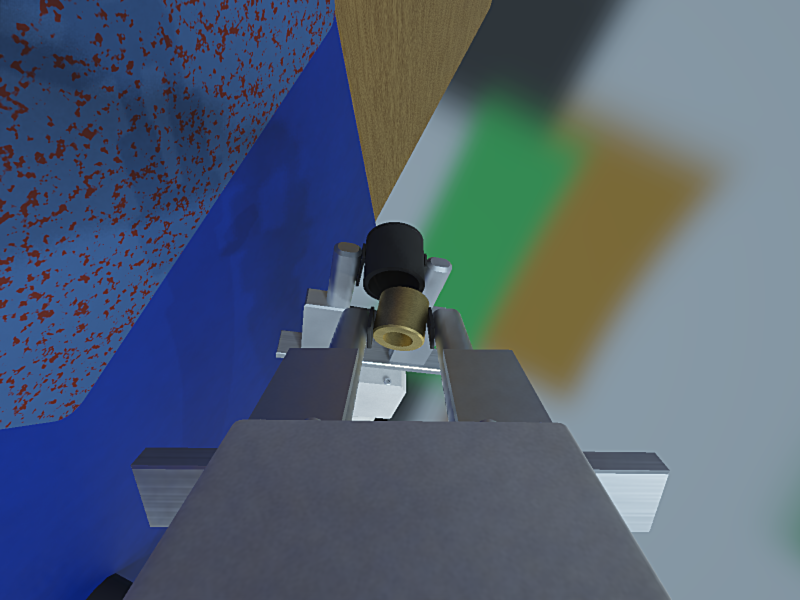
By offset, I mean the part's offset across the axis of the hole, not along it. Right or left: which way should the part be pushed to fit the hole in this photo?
It should be pushed to the left.

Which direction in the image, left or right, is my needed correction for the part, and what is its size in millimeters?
Left, 5 mm

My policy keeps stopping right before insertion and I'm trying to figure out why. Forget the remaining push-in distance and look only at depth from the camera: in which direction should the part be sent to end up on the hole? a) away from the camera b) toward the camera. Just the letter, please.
b

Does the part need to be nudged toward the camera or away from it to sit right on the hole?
Toward it

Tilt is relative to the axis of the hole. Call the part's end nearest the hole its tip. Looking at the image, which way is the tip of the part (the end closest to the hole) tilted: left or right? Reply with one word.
right
